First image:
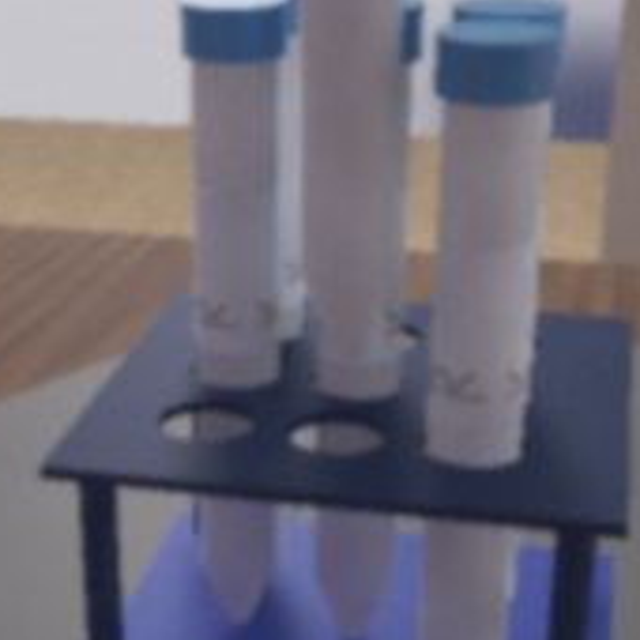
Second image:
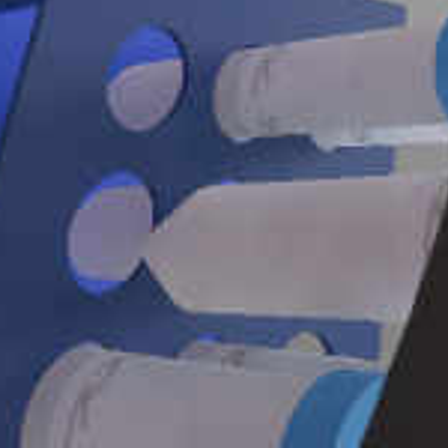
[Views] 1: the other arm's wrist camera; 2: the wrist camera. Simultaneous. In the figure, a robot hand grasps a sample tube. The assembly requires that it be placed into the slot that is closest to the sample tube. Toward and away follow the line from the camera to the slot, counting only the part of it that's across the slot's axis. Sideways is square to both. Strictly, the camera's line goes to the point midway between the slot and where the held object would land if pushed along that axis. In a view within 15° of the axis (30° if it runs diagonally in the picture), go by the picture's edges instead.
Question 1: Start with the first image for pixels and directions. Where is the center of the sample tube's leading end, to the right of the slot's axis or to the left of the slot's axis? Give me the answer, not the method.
Right

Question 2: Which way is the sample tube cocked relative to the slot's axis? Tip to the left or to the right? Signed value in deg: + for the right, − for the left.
1

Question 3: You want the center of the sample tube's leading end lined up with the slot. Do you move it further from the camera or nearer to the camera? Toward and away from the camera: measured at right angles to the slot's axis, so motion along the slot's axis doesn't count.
Further

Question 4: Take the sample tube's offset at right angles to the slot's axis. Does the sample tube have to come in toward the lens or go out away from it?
out

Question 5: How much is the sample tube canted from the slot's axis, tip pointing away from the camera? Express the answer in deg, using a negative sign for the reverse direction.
-1
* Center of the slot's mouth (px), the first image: (337, 431)
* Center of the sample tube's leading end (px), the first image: (349, 358)
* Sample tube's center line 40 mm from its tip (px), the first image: (350, 31)
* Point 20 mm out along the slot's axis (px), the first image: (340, 283)
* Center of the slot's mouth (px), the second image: (116, 230)
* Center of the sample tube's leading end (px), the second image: (152, 247)
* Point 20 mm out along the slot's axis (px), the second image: (211, 232)
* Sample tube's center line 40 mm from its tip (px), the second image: (394, 245)
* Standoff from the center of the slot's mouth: 10.8 mm
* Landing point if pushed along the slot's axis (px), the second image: (103, 246)
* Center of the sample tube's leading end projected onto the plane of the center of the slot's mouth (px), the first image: (347, 437)
